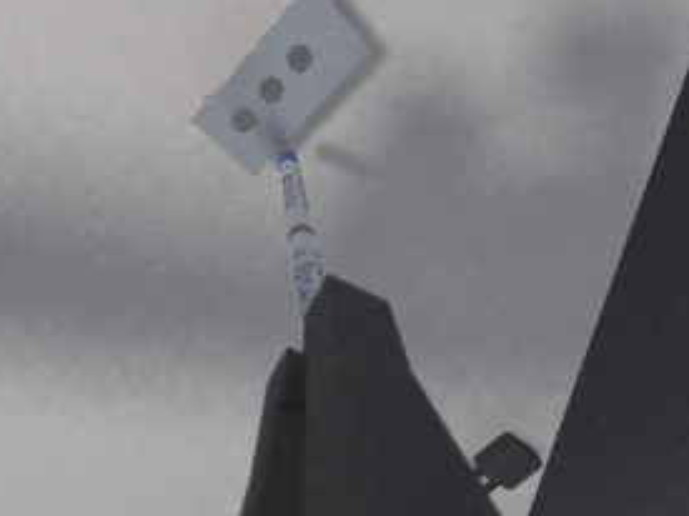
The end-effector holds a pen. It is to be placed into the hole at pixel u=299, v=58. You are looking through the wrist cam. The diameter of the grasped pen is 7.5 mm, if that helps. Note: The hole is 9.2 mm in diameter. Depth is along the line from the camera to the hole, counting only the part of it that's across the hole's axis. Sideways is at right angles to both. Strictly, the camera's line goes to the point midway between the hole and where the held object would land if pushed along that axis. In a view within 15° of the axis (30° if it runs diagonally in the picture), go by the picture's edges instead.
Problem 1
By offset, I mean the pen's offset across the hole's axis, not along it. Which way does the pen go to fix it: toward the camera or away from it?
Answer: Toward the camera, 23 mm.
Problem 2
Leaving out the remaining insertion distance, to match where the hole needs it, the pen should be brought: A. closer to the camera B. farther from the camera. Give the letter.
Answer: A
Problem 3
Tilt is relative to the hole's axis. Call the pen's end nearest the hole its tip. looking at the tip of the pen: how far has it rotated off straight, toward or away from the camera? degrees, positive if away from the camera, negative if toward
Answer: +7°
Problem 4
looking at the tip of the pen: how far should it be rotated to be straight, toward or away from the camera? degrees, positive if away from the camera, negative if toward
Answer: -7°
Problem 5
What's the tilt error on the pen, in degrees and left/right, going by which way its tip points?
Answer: 4° right
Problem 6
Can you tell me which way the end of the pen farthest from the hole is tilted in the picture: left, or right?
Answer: Left
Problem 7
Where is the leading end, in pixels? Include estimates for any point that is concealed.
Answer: [287, 158]
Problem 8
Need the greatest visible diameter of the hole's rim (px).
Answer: 29
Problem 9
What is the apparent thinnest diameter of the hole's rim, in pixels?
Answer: 25
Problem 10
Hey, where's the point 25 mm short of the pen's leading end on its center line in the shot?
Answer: [291, 180]
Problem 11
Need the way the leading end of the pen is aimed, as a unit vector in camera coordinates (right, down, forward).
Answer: [-0.11, -0.56, 0.82]
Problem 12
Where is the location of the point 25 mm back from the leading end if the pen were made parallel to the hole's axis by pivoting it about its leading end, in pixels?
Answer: [299, 185]
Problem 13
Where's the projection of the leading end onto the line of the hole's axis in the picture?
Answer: [305, 65]
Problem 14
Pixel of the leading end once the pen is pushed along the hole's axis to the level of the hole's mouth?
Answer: [282, 149]
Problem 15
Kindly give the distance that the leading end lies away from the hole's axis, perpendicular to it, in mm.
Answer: 32
